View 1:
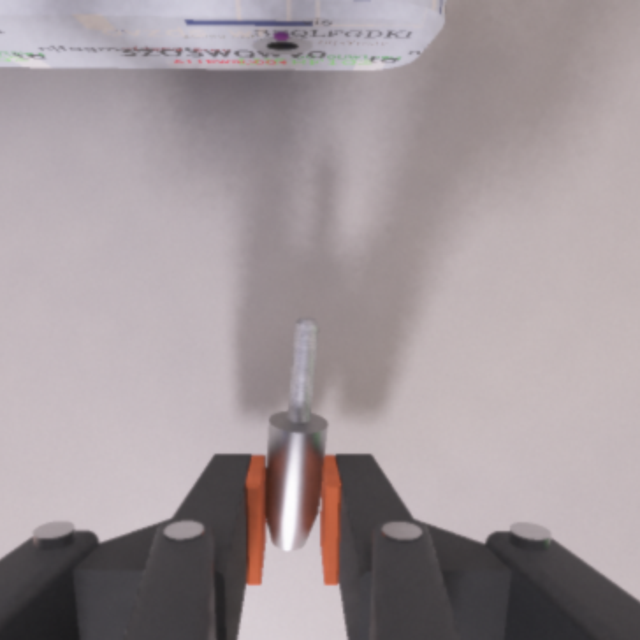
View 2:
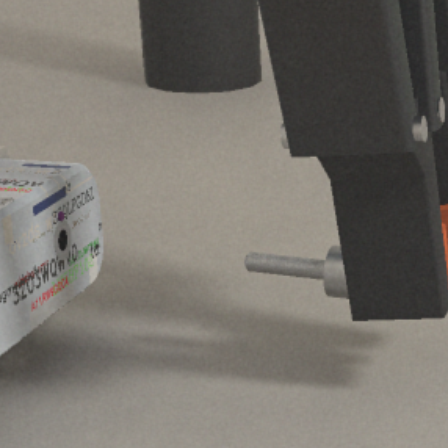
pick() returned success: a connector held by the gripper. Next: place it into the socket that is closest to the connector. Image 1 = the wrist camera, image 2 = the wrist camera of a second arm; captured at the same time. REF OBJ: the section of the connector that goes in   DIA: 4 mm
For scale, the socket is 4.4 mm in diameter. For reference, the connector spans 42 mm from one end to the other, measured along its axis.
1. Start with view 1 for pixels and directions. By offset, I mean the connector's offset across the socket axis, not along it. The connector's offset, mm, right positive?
3.9 mm

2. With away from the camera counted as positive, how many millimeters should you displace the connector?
-3.2 mm

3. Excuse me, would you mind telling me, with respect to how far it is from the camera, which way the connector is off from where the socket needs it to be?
Too far from the camera

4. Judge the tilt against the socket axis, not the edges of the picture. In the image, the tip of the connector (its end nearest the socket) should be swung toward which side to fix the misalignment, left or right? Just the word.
left

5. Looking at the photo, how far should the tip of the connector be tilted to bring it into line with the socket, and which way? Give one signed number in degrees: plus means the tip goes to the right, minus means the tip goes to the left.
-4.1°

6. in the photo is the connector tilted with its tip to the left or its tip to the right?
right
